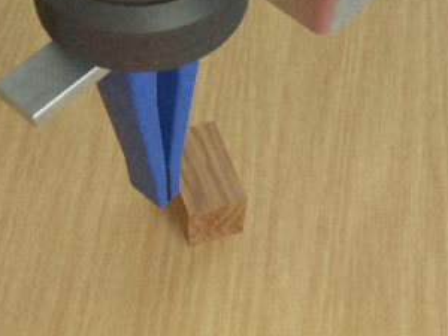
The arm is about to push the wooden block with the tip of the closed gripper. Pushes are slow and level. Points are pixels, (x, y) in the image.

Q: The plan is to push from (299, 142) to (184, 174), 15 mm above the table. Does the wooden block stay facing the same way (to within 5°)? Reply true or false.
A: false
